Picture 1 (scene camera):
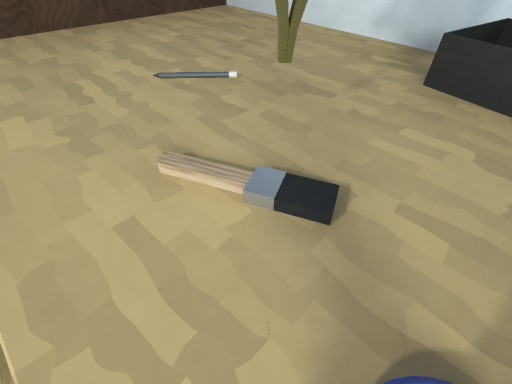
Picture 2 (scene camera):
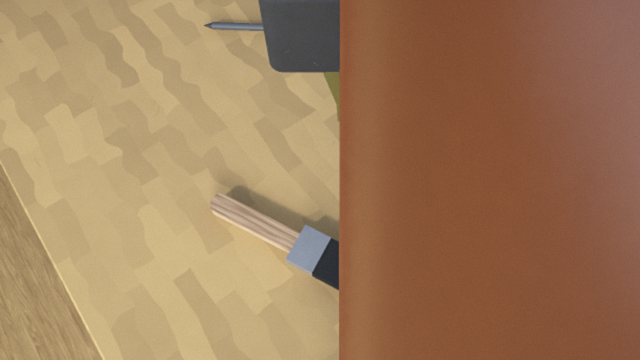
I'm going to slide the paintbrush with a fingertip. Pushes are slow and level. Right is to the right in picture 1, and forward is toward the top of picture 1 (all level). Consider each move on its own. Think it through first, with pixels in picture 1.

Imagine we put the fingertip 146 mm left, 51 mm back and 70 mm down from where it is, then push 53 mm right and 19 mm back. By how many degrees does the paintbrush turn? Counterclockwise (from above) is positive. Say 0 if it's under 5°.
Center of mass: (252, 183)
Path: (128, 151) to (180, 164)
Looking along the push, its line passes 1 mm left of the center of mass.
That leaves almost no lever to turn it.
Answer: 0

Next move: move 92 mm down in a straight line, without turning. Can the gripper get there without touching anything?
Path of the gripper's tip: (284, 60) to (277, 145)
Height above the table: 76 mm to -16 mm
After 76 mm, a finger hits the table at (284, 135).
Answer: No.

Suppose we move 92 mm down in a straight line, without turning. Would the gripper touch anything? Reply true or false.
Path of the gripper's tip: (284, 60) to (277, 144)
Height above the table: 76 mm to -15 mm
After 77 mm, a finger hits the table at (283, 135).
Answer: true
